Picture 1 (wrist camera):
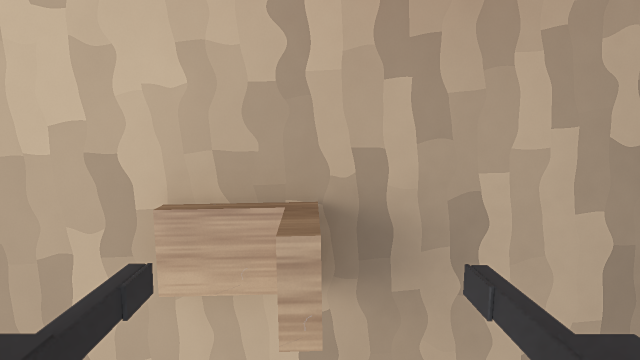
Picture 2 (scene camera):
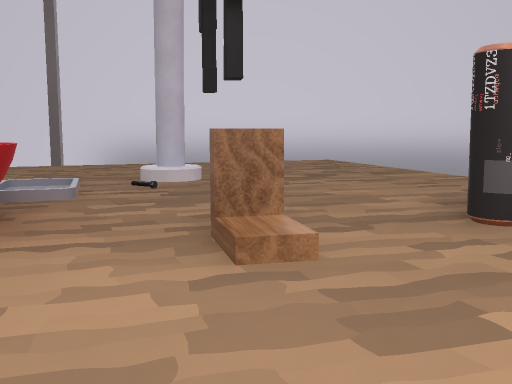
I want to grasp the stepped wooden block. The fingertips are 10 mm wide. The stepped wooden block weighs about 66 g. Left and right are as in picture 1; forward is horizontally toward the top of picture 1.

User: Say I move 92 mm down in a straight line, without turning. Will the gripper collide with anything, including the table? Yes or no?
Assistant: Yes
